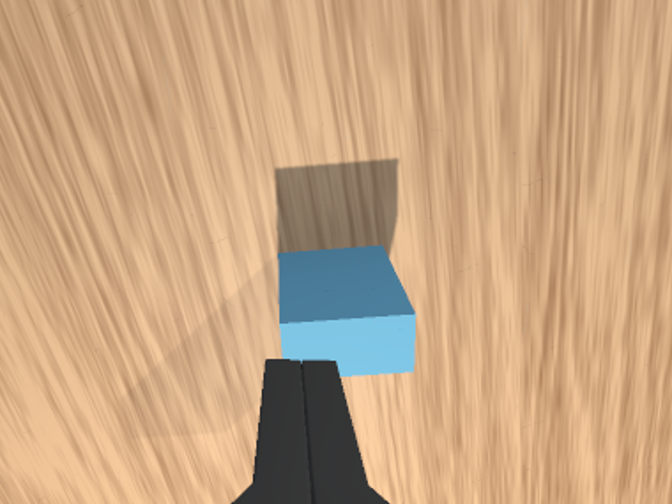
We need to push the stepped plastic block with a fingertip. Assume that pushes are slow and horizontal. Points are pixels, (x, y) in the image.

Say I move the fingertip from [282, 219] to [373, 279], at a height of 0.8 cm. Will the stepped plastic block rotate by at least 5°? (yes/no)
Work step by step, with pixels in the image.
In the image, it goes mostly right.
The center of mass is at [337, 310]. Projected to the push's height, it's at [333, 289].
The push's line passes above the center of mass.
Pushing right, above the center of mass, turns it clockwise.
Answer: yes
